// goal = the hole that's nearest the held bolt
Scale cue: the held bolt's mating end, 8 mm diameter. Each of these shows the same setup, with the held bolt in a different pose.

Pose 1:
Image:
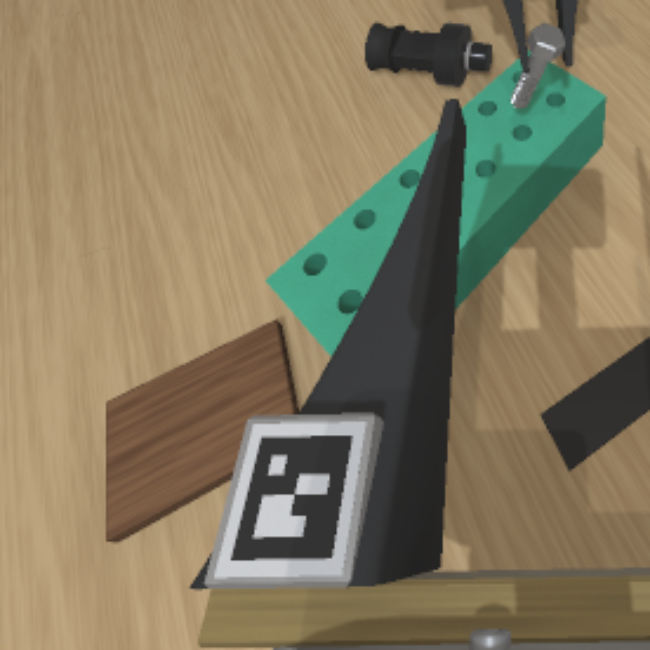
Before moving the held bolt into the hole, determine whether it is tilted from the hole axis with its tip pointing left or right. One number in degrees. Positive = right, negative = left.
-19

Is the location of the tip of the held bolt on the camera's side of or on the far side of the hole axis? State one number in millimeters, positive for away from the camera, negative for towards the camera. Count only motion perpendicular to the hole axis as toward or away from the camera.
1
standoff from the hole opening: 21 mm

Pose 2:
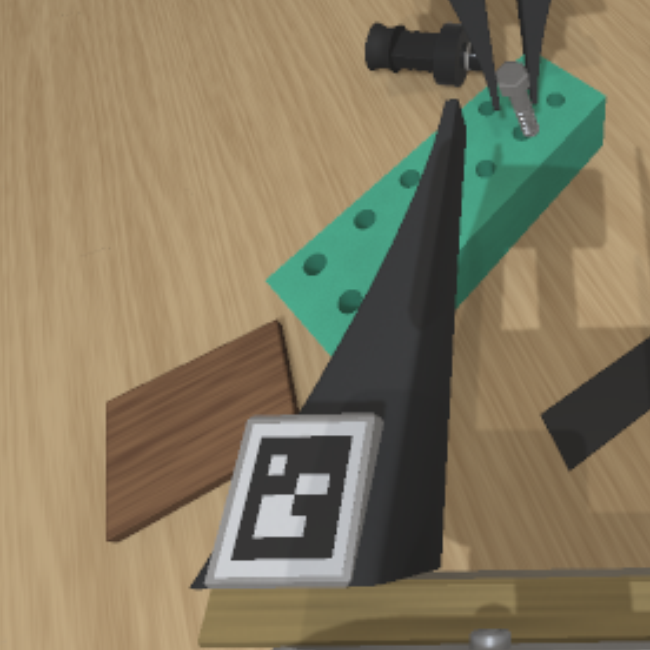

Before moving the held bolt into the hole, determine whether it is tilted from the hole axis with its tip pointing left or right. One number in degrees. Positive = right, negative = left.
9

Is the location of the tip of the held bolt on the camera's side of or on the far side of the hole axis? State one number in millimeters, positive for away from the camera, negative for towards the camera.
0
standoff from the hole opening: 1 mm
